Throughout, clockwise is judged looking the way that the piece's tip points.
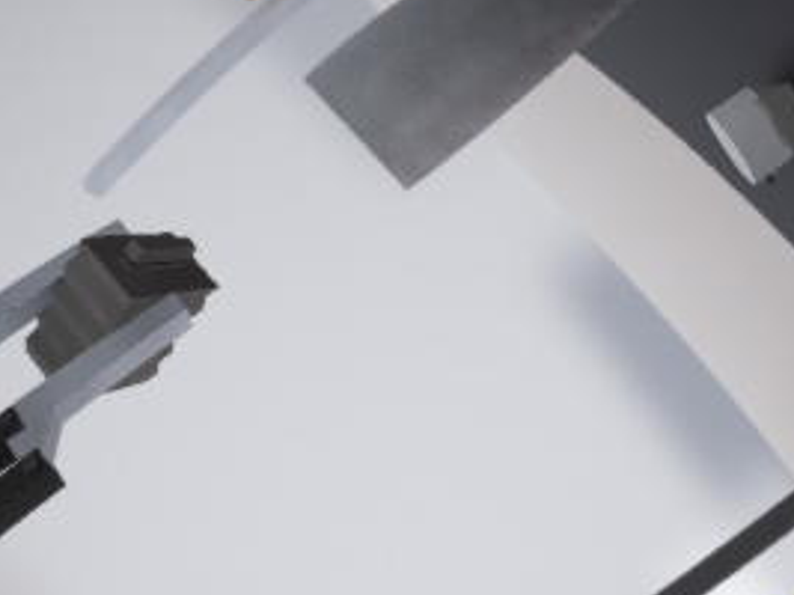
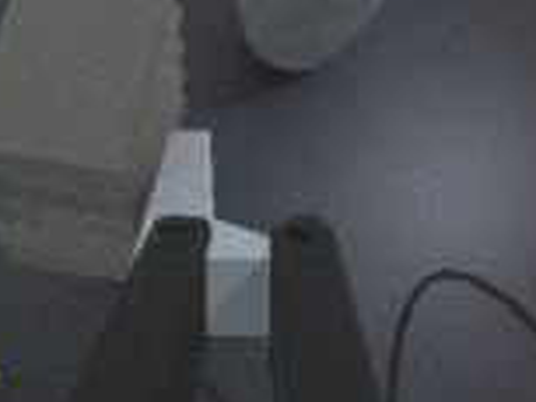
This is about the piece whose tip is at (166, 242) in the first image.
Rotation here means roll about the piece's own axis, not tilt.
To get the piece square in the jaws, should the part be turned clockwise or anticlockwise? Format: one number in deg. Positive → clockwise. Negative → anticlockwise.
-9
